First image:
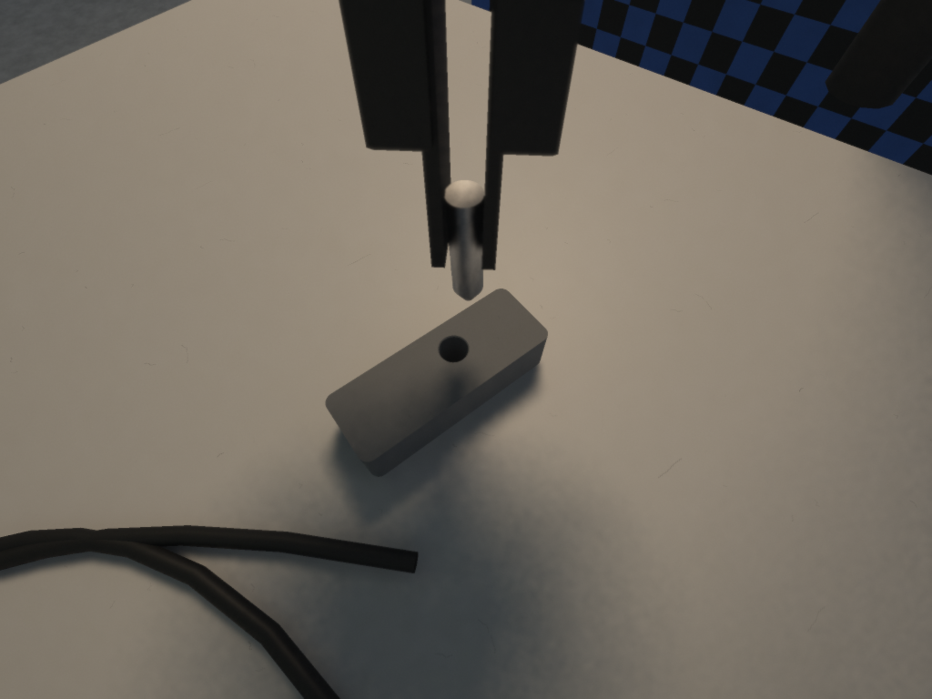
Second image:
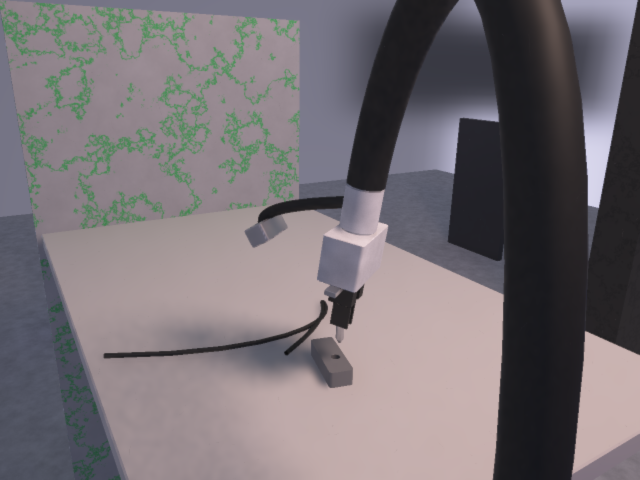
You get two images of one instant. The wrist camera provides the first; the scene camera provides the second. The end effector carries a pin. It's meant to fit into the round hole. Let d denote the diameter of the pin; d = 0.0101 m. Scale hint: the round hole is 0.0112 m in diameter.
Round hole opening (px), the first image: (453, 348)
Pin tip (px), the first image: (468, 296)
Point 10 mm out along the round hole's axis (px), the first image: (452, 335)
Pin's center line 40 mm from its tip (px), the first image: (464, 204)
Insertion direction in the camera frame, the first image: [0.01, 0.49, 0.87]
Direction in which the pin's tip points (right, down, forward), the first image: [0.03, 0.49, 0.87]
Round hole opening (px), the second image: (335, 356)
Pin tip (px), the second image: (339, 342)
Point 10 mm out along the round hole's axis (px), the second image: (335, 349)
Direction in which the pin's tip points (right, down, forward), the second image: [-0.02, 0.96, 0.29]
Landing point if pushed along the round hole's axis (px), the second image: (339, 360)
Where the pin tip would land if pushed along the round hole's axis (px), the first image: (468, 334)

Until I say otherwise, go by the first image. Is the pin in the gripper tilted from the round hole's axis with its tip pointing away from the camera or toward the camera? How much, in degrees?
Away, 0.3 degrees

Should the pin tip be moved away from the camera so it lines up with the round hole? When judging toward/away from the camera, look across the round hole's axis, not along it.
No
